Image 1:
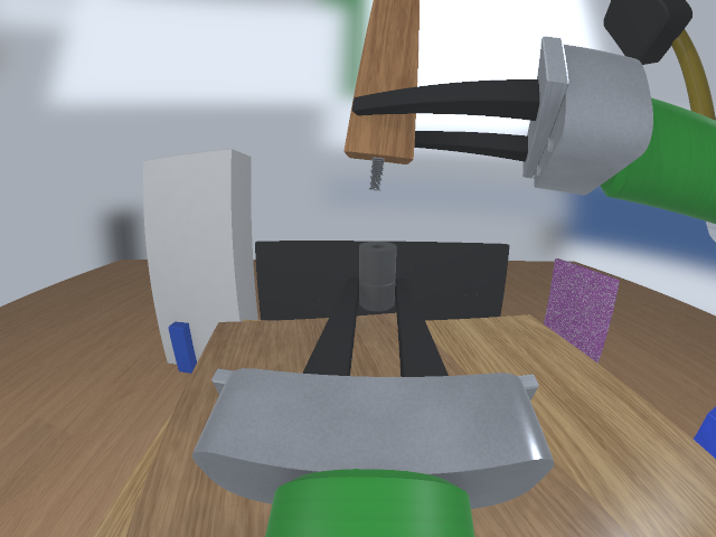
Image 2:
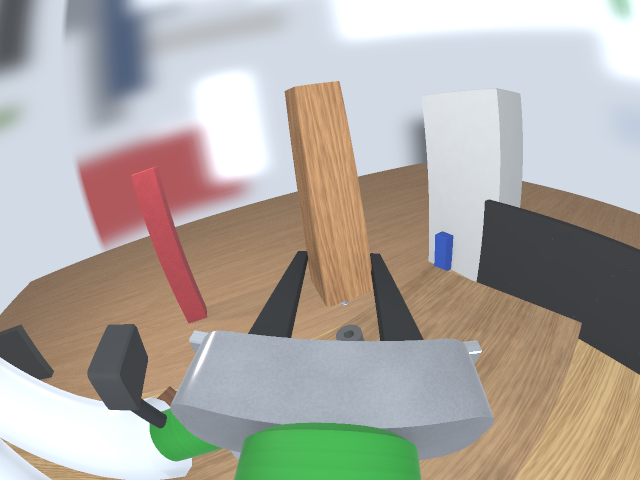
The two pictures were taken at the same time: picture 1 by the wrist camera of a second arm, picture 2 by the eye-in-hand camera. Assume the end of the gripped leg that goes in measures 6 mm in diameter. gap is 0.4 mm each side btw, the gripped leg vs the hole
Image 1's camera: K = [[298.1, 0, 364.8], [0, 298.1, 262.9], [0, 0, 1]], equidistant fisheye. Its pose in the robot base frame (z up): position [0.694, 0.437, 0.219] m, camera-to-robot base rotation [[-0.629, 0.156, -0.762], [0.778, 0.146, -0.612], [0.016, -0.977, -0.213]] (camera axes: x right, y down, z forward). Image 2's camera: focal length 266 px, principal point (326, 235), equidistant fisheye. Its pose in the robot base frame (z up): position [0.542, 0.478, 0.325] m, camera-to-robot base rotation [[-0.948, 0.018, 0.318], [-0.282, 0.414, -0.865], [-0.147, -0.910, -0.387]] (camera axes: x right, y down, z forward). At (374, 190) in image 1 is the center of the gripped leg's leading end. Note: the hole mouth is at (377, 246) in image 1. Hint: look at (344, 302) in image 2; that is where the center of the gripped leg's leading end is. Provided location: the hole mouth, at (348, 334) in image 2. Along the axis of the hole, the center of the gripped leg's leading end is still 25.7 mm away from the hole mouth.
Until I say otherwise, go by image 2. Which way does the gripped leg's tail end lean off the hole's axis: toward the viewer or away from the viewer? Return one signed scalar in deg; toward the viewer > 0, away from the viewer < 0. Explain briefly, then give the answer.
Tip at (344, 302)
50 mm back along its center line: (333, 231)
If it were straight, that would be at (322, 230)
The difference has a component of 3.4 px toward the viewer
At about 0.76 px/mm, that's 3.4 / 0.76 = 4.5 mm
Its tail end leans asin(4.5 / 50) = 5° that way, so its tip points away from the viewer
So: +5
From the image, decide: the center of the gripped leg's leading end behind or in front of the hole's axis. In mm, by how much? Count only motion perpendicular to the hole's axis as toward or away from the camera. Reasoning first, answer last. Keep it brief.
Image 2: tip at (344, 302), hole at (348, 334)
Image 1: tip at (374, 190), hole at (377, 246)
Let g be the gap along the axis, d the offset away from image 2's camera, and s the offset to the right in image 2
s ≈ 3.2 mm
In image 2 it looks 19.6 mm out along the axis: 0.7 g + 0.71 d - 0.01 s = 19.6
In image 1 it looks -1.6 mm across the axis (right is positive): -0.98 d + 0.21 s = -1.6
Solving: g = 25.7 mm, d = 2.3 mm
So: behind, 2.3 mm
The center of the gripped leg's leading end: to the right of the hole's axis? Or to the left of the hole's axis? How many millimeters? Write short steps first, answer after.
Tip at (344, 302), hole at (348, 334)
Gap along the axis ≈ 25.7 mm
Pushed straight in, it lands at (352, 330)
Its miss has a component of 4.8 px to the right
Scale that way ≈ 1.5 px/mm
Offset = 4.8 / 1.5 = 3.2 mm
So: right, 3.2 mm
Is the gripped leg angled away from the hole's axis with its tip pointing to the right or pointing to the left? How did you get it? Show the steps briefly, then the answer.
Tip at (344, 302)
50 mm back along its center line: (333, 231)
If it were straight, that would be at (322, 230)
The difference has a component of 10.2 px to the right
At about 1.93 px/mm, that's 10.2 / 1.93 = 5.3 mm
Its tail end leans asin(5.3 / 50) = 6° that way, so its tip points to the left
So: left
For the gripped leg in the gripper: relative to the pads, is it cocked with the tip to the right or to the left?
right
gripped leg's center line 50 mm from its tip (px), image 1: (386, 88)
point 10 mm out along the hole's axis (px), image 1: (377, 225)
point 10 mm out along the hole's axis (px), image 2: (345, 323)
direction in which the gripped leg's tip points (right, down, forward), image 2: [0.14, 0.86, 0.48]
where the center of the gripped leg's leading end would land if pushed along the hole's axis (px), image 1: (374, 243)
